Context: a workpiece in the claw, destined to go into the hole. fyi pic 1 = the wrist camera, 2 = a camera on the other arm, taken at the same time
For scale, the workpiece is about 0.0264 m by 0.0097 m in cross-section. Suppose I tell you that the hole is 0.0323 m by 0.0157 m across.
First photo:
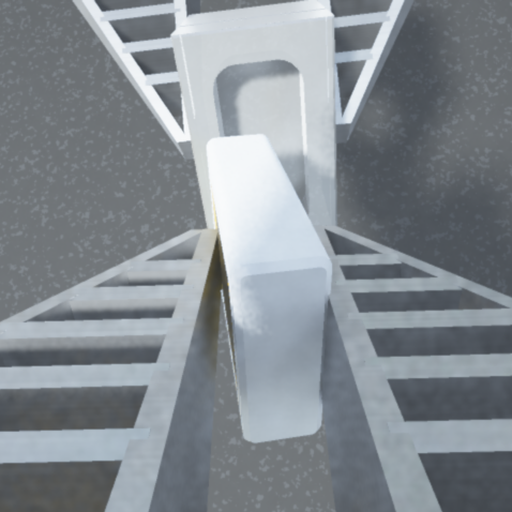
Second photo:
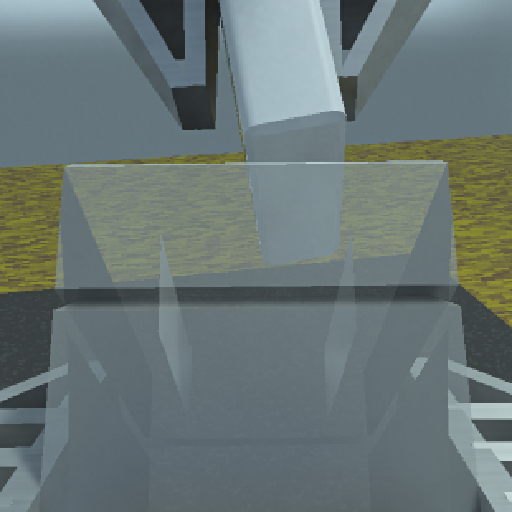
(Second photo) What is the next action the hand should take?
Swing the workpiece's rear end 8 deg to the right, pivoting on its leading end. Turn it 4 deg anticlockwise, as seen from its rear end. Move the workpiece 5 mm to the left and 5 mm nearer to the camera. Then slide it straight in.
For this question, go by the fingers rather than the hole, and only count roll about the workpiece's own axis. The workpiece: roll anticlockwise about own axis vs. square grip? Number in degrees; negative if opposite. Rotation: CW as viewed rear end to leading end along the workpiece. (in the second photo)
0
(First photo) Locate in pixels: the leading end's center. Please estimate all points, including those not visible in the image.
(241, 211)
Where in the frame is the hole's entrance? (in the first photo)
(264, 154)
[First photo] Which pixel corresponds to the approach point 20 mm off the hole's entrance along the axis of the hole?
(267, 202)
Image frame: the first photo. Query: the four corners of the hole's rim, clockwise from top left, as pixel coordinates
(209, 67), (302, 56), (310, 226), (234, 233)
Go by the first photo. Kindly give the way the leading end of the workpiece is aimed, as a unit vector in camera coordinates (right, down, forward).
[-0.15, -0.56, 0.82]
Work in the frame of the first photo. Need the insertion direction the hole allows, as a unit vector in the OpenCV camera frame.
[-0.01, -0.56, 0.83]
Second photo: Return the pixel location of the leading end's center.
(299, 204)
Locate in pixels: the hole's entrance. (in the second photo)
(257, 295)
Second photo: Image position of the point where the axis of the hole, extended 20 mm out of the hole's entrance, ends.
(255, 121)
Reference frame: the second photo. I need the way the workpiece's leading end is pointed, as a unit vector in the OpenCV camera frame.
[0.15, 0.94, -0.29]
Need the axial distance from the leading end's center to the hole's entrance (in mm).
13 mm
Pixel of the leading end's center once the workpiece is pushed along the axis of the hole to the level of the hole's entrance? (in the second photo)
(302, 314)
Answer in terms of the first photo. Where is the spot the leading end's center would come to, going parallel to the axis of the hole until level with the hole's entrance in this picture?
(242, 180)
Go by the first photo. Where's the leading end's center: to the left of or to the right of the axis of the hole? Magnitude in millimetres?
Left, 4 mm
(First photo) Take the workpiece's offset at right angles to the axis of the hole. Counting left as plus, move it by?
-4 mm
